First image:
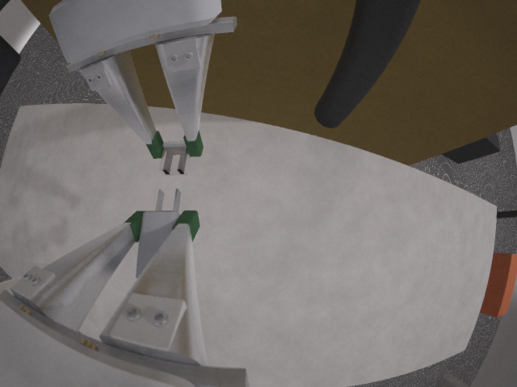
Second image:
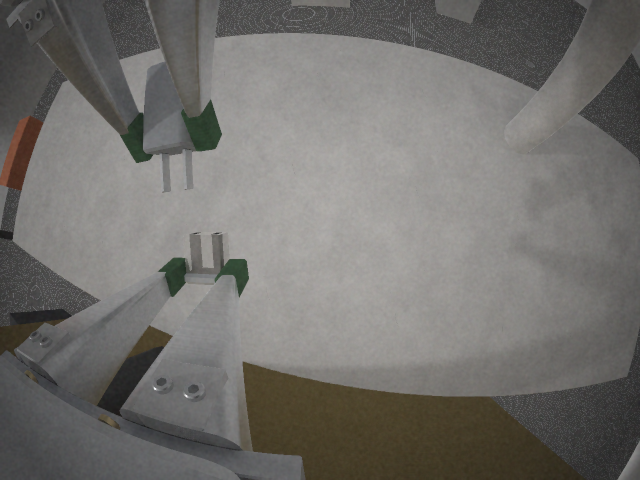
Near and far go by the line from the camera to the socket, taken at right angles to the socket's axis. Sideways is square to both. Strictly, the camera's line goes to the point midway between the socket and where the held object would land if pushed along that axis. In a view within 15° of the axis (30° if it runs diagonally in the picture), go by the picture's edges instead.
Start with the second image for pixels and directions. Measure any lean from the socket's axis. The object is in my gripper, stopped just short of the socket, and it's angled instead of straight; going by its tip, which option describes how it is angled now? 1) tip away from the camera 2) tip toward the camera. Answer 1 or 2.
1
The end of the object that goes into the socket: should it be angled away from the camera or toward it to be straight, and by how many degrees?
Toward the camera, 3°
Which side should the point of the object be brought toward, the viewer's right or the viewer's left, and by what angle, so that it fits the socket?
The viewer's left, 4°
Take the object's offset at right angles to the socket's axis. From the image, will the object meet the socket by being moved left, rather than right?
No
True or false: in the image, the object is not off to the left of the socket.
False
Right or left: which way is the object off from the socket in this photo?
It's off to the left.
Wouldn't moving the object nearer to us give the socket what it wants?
No
